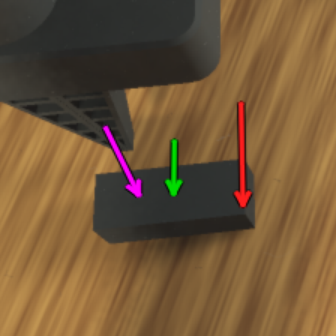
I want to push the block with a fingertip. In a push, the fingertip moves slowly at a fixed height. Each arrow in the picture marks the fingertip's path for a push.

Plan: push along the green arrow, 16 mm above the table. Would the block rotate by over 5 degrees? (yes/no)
no
